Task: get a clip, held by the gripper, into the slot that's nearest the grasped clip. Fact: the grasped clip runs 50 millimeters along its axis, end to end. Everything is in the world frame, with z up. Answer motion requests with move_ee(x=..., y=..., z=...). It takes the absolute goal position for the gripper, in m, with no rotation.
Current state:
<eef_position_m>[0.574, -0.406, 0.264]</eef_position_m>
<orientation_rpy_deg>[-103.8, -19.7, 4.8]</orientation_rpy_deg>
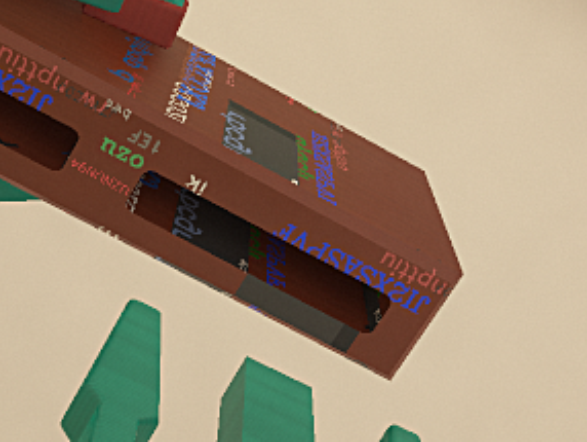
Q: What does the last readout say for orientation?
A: [-103.8, -19.7, 4.8]
